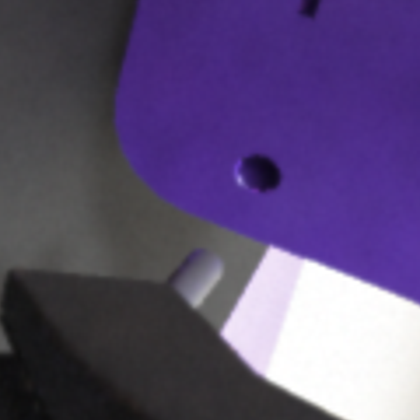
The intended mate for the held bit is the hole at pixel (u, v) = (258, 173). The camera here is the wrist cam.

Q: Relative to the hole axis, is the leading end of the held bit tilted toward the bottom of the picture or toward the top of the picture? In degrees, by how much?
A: down, 3°
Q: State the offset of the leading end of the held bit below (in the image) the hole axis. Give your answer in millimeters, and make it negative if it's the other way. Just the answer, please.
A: 8.3
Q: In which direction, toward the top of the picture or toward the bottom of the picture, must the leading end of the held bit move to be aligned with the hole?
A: up
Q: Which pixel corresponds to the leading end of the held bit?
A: (205,264)
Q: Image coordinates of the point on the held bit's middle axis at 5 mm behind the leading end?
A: (192,279)
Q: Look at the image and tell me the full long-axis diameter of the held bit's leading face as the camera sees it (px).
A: 38 px
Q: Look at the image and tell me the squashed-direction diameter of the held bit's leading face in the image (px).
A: 31 px
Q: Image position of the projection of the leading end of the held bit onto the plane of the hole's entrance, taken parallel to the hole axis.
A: (229,234)
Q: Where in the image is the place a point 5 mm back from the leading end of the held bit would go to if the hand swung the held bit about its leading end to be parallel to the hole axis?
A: (191,282)
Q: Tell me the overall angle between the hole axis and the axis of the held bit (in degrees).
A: 4°
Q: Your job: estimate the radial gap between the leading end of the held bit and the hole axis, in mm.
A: 8.6 mm
